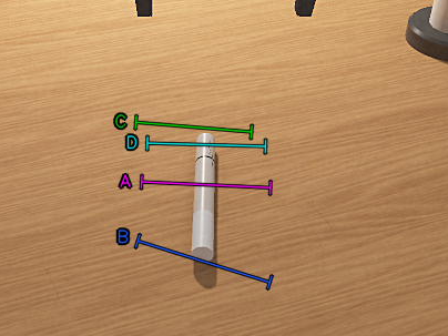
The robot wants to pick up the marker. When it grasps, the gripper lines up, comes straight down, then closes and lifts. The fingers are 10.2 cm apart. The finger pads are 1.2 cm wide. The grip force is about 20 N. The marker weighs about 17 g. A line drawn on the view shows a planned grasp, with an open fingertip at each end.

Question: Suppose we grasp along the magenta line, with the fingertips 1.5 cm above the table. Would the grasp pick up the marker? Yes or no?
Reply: No
